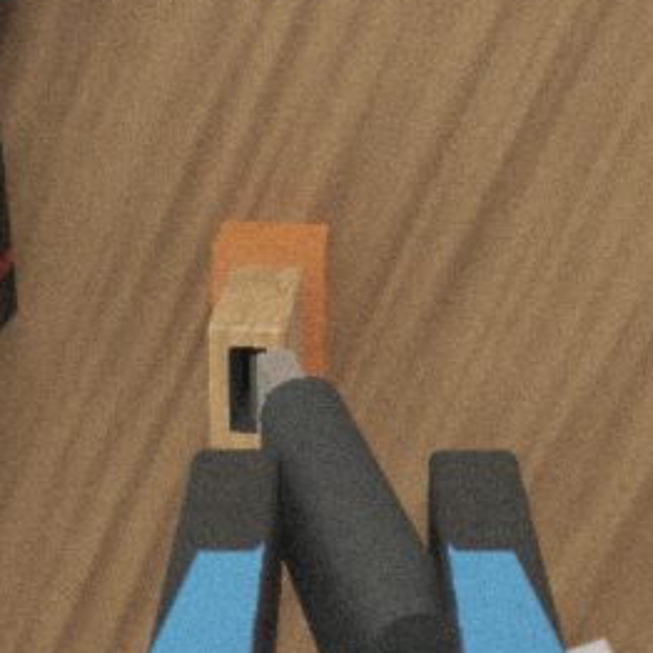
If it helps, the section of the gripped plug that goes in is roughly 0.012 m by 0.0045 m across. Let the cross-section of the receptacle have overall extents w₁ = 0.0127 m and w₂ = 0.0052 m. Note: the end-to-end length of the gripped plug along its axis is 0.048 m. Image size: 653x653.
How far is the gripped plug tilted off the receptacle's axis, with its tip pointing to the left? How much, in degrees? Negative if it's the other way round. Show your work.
Tip at [274, 392]
30 mm back along its center line: [346, 548]
If it were straight, that would be at [236, 546]
The difference has a component of 108.0 px to the right
At about 9.93 px/mm, that's 108.0 / 9.93 = 10.9 mm
Its tail end leans asin(10.9 / 30) = 21° that way, so its tip points to the left
So: 21

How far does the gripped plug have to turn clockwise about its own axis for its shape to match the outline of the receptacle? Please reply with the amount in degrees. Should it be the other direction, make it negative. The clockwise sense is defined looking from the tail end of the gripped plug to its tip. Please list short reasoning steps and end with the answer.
Across its tip, its midline runs from [257, 395] to [291, 389]
Matched to the receptacle, that would run from [257, 395] to [291, 390]
So it's rolled about 1° anticlockwise
So: 1

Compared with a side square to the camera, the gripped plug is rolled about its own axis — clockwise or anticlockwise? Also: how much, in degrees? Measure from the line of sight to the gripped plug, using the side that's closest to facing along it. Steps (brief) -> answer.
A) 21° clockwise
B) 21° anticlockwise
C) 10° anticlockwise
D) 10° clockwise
Across its tip, its midline runs from [257, 395] to [291, 389]
Square to the camera, that would run from [258, 401] to [290, 384]
So it's rolled about 21° clockwise
So: A

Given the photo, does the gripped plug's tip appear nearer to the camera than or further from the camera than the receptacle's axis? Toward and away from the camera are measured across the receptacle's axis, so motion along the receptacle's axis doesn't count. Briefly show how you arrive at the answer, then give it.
Tip at [274, 392], receptacle at [247, 390]
Gap along the axis ≈ 7.5 mm
Pushed straight in, it lands at [281, 363]
Its miss has a component of 34.6 px nearer to the camera
Scale that way ≈ 6.81 px/mm
Offset = 34.6 / 6.81 = 5.1 mm
So: nearer

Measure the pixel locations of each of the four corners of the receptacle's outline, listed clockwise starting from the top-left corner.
[227, 345], [267, 347], [267, 434], [228, 432]

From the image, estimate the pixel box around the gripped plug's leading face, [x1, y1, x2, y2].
[256, 347, 292, 437]

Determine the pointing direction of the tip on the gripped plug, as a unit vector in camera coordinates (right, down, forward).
[-0.30, -0.24, 0.92]

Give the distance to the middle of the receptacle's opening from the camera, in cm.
15.7 cm

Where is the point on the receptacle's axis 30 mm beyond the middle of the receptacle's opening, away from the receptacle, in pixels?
[205, 532]
